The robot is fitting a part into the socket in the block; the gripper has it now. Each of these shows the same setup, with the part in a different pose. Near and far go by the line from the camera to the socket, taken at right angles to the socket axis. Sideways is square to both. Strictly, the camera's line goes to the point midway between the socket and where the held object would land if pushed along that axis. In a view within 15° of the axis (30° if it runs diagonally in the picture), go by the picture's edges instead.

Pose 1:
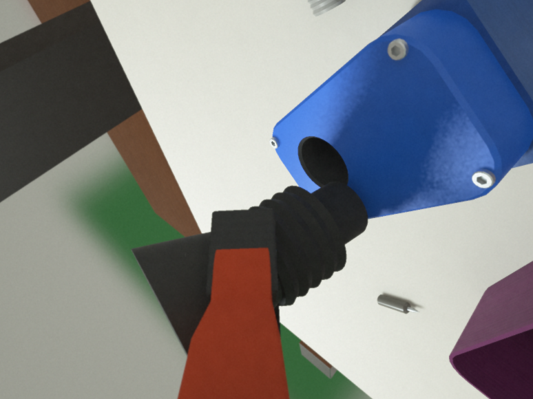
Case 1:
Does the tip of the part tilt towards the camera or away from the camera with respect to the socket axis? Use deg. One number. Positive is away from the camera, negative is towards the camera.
-1.7

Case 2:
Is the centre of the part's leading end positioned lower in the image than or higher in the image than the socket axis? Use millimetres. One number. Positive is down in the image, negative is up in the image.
+16.5

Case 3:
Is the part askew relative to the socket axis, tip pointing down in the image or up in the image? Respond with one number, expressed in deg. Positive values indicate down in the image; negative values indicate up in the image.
+7.6
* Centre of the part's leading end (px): (346, 206)

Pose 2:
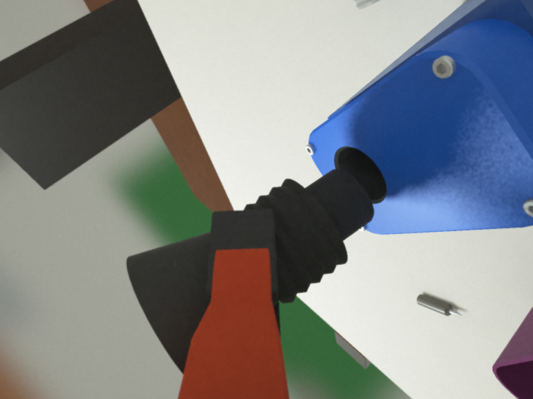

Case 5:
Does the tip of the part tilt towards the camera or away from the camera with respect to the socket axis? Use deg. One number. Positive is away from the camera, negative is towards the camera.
-6.7

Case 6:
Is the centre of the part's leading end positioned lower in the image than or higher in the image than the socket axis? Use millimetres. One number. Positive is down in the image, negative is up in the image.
+3.6
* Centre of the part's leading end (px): (352, 194)

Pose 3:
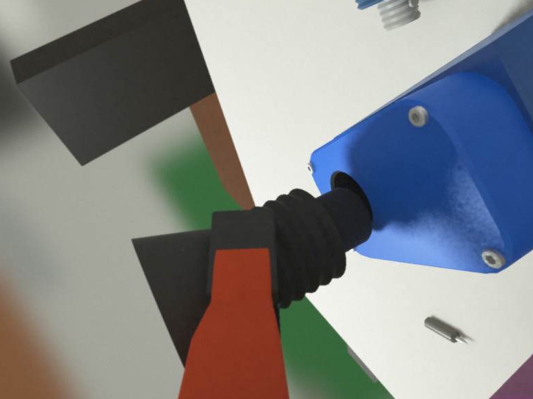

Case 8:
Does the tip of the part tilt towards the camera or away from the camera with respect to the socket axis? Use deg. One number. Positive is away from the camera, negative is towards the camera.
+6.0

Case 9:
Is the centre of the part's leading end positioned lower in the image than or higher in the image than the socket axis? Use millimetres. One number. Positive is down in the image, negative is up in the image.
+4.4

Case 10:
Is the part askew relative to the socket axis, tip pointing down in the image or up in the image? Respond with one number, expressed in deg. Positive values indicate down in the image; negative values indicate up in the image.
+2.3
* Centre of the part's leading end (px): (351, 214)

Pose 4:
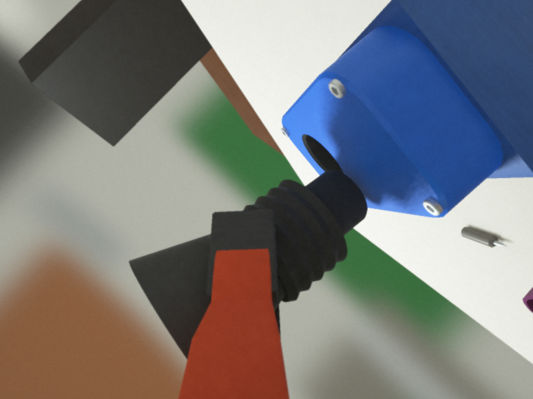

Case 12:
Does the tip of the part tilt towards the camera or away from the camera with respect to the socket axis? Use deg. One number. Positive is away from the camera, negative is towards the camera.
+15.2

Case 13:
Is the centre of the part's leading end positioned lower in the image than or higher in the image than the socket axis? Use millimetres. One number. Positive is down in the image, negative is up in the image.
+14.5

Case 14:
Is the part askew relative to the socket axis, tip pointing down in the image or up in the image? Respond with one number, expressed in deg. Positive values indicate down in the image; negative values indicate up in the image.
+4.0
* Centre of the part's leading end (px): (344, 194)

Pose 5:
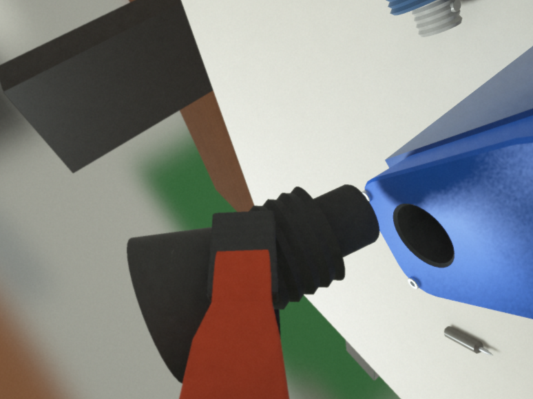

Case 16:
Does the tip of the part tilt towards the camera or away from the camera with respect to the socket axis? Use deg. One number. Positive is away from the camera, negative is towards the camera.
-4.3

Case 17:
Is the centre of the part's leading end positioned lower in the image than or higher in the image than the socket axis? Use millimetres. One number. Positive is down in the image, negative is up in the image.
-15.9

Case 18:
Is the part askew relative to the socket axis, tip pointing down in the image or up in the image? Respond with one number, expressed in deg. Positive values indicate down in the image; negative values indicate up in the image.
+6.6
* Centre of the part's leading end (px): (360, 212)
